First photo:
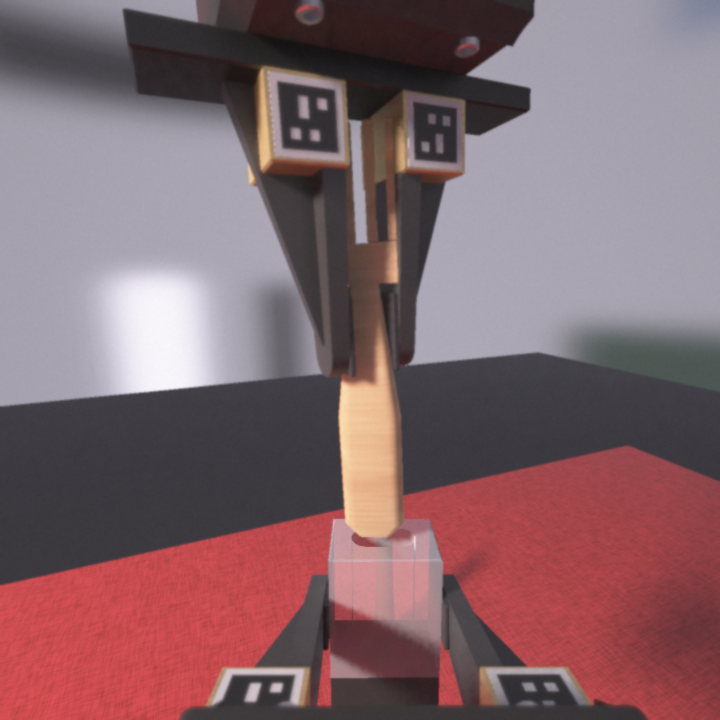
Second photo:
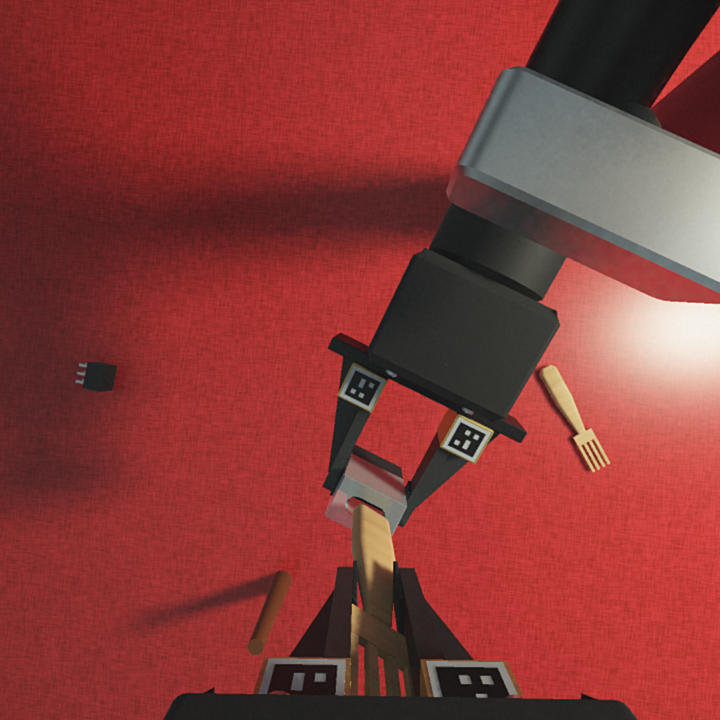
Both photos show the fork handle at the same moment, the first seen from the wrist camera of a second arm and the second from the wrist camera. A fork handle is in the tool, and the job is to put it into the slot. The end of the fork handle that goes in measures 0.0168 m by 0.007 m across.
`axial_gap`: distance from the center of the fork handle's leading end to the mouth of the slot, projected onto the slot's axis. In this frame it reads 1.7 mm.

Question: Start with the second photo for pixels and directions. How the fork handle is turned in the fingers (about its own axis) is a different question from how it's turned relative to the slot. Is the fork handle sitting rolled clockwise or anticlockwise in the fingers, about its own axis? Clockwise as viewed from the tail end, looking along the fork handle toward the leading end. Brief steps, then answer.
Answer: Across its leading end, its midline runs from (360, 508) to (380, 521)
Square in the fingers, that would run from (359, 514) to (382, 515)
So it's rolled about 31° clockwise
Answer: clockwise

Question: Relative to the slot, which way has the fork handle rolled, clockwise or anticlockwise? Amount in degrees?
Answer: clockwise, 6°

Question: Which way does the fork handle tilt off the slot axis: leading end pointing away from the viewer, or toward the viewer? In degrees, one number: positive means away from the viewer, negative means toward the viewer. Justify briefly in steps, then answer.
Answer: If it were straight, the fork handle would be seen about 23° from end-on
It's seen about 22° from end-on
Its tail end leans 23 - 22 = 1° toward the viewer, so its leading end points away from the viewer
Answer: 1

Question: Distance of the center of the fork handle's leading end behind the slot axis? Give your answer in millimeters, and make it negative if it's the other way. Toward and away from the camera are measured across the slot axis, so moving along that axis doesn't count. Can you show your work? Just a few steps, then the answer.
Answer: The second photo: leading end at (370, 514), slot at (365, 511)
The first photo: leading end at (375, 532), slot at (383, 537)
Let g be the gap along the axis, d the offset away from the second photo's camera, and s the offset to the right in the second photo
s ≈ 2.4 mm
In the second photo it looks 1.2 mm out along the axis: 0.39 g + 0.92 d - 0.02 s = 1.2
In the first photo it looks 1.2 mm out along the axis: 0.84 g + 0.49 d - 0.22 s = 1.2
Solving: g = 1.7 mm, d = 0.6 mm
Answer: 0.6

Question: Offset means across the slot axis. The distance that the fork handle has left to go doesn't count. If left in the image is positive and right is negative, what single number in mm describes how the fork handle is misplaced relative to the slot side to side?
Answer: -2.4 mm

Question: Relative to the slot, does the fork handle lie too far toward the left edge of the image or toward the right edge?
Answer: It lies too far toward the right edge.

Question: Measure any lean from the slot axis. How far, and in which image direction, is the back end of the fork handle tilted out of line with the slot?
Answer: 3° to the right
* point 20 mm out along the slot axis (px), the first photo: (383, 472)
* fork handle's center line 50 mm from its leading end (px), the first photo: (367, 363)
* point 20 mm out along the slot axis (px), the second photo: (363, 532)
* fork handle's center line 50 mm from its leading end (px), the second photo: (375, 579)
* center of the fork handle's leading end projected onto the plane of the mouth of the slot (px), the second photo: (370, 513)
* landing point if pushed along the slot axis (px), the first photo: (375, 538)
